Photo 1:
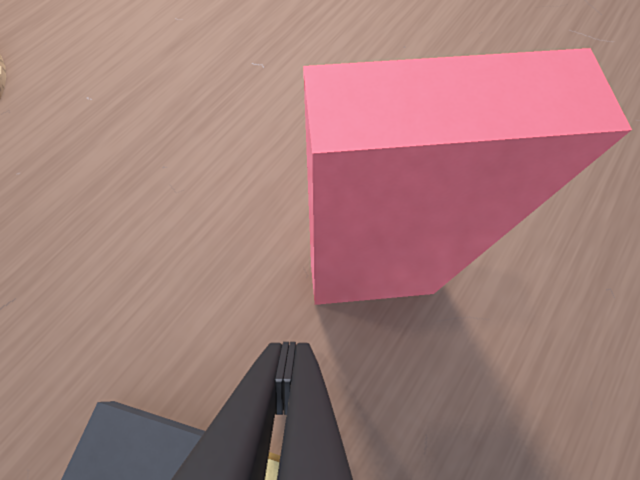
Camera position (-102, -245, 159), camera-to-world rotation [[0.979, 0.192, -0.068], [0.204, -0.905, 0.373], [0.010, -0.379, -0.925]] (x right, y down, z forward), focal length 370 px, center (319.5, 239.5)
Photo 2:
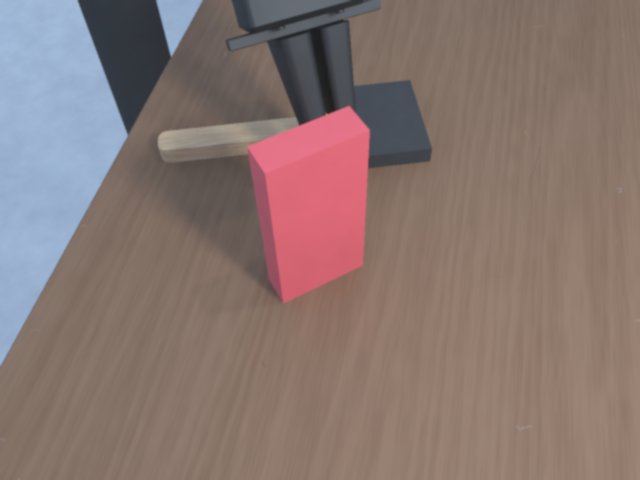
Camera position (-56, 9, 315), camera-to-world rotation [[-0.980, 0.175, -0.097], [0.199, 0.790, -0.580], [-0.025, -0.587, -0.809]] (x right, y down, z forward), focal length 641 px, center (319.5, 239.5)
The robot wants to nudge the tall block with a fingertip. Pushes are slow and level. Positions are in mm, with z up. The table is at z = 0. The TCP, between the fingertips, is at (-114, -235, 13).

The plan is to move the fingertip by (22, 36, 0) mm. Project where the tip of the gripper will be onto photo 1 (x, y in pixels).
(362, 278)

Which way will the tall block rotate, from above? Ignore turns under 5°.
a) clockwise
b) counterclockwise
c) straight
a
